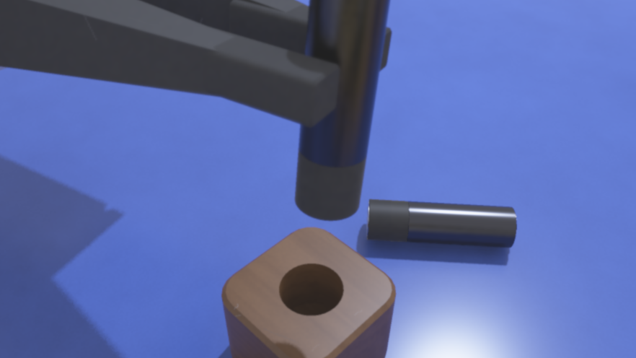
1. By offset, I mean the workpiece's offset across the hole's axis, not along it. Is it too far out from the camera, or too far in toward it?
Too far in toward the camera, 4 mm.
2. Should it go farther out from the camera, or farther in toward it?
Farther out from the camera, 4 mm.
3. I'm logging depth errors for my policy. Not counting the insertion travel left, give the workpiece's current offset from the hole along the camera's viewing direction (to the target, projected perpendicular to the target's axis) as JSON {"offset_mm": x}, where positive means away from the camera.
{"offset_mm": -4}
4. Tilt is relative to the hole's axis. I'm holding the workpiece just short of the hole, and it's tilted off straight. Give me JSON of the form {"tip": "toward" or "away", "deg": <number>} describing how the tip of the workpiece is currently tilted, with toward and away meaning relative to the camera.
{"tip": "toward", "deg": 8}
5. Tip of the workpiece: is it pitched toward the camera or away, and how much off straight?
Toward, 8°
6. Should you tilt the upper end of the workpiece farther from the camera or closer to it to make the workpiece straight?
closer
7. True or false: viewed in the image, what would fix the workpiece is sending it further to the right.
False
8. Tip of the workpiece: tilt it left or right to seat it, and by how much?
Right by 4°
